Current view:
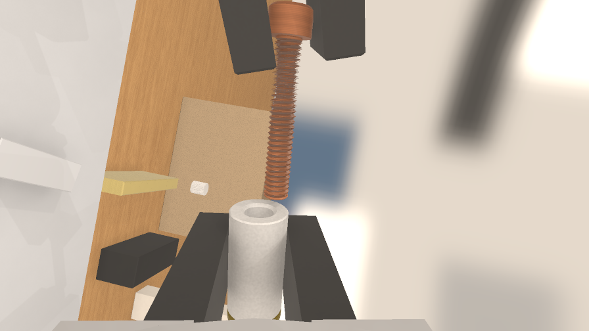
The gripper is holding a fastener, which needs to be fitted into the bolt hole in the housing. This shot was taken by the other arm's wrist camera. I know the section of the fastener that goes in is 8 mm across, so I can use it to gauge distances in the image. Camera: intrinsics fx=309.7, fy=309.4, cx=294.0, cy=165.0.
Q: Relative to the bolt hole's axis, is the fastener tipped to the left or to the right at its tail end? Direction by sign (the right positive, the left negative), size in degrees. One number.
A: +1

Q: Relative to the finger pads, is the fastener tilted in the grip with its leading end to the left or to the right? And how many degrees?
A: 14 deg left

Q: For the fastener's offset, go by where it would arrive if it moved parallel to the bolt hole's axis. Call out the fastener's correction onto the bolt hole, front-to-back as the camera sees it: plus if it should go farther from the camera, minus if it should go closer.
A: -5 mm

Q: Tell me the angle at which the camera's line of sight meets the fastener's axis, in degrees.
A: 68

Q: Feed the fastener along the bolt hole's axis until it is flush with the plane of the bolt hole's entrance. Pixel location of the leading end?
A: (275, 203)

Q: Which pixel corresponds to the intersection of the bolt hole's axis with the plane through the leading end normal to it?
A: (259, 201)

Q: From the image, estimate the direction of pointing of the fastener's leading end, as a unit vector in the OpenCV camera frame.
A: [-0.09, 0.96, 0.27]

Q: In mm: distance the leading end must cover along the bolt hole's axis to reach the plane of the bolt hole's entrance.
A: 3 mm

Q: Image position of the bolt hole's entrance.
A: (259, 210)

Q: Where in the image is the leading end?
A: (275, 195)
